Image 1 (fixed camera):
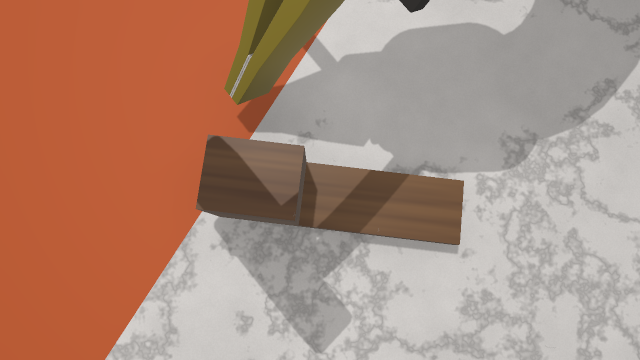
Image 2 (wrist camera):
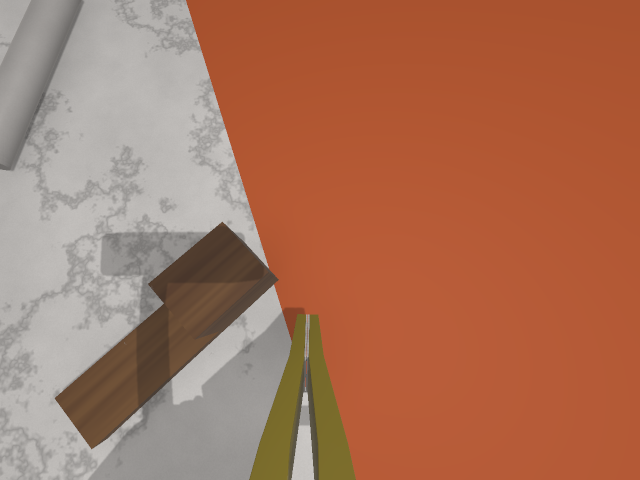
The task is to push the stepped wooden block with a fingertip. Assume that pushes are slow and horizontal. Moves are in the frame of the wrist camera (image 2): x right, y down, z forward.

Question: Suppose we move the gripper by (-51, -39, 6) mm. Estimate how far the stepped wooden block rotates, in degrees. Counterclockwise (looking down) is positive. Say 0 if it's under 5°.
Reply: 32

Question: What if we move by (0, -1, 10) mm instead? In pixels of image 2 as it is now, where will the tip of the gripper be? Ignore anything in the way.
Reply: (308, 324)

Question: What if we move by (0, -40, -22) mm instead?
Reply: (305, 263)

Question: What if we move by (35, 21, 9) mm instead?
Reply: (366, 360)
